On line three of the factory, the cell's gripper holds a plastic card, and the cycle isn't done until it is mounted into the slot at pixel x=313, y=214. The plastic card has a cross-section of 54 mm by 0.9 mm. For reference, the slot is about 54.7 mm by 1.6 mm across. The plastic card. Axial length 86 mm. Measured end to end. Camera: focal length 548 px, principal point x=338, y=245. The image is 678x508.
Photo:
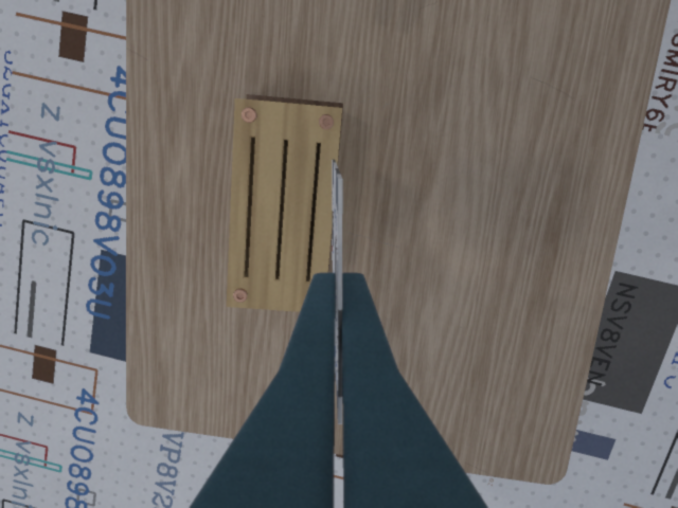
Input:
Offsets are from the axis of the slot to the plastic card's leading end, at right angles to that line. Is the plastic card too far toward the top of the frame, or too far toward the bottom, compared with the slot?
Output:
Too far toward the bottom

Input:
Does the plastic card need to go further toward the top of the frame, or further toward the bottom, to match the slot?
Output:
Further toward the top

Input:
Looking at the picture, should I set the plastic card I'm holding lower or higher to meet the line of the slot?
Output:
higher

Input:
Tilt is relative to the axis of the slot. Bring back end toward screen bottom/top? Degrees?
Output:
Toward screen bottom, 2°

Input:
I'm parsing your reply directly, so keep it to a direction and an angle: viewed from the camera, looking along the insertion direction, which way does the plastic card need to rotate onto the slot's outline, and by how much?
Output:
clockwise 5°

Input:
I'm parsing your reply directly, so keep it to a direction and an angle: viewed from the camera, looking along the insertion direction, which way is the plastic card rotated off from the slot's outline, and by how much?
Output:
counterclockwise 5°

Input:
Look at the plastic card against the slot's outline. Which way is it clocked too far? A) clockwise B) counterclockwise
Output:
B

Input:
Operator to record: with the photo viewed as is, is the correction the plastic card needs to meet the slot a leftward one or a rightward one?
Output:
Leftward

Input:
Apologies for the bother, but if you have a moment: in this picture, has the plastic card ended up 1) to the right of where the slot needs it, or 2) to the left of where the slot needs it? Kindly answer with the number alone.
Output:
1
